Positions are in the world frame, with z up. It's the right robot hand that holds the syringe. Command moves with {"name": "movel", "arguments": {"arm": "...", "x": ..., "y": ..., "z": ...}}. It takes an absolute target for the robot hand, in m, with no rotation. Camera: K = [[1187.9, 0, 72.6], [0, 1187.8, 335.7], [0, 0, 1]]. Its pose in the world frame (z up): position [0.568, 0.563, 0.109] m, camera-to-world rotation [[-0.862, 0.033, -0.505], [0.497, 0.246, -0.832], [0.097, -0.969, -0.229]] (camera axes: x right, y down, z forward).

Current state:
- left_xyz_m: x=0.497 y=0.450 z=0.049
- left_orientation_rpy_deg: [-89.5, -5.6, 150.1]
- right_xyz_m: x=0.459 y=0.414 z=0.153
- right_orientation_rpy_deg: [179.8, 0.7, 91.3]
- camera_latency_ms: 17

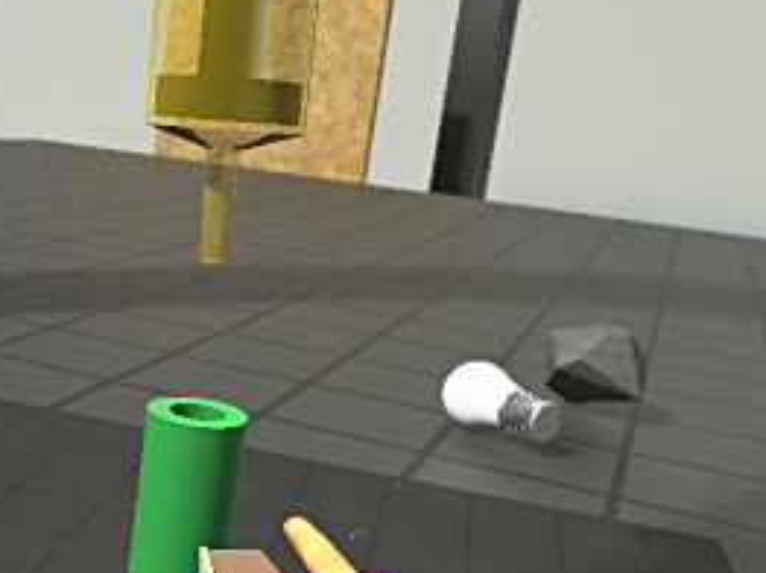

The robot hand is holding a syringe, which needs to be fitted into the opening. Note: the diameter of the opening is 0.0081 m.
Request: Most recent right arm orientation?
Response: [179.8, 0.7, 91.3]
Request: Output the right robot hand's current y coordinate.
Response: 0.414 m
